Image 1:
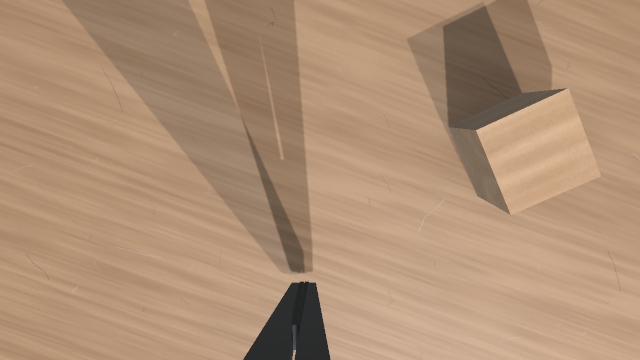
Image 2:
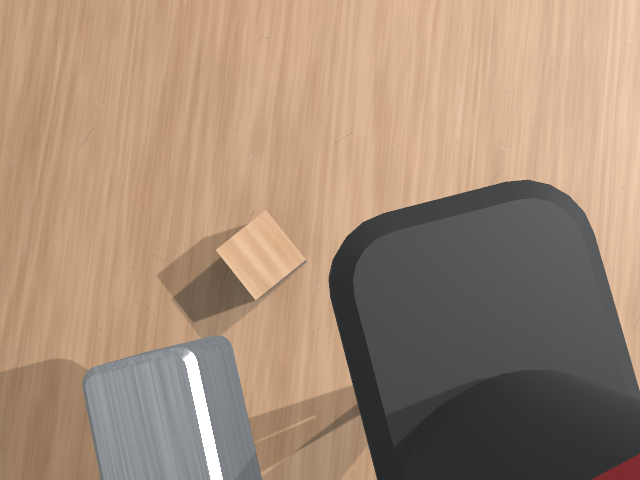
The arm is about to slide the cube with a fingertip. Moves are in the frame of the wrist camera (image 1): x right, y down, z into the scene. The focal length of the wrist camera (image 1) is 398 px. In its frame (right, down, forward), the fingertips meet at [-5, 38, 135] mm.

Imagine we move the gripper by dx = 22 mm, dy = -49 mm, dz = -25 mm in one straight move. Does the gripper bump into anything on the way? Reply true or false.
false

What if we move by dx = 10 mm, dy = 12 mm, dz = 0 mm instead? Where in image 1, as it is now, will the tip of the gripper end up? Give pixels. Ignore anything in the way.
[334, 326]

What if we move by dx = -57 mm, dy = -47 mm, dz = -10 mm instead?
[121, 151]

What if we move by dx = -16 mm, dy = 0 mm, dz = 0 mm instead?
[257, 291]
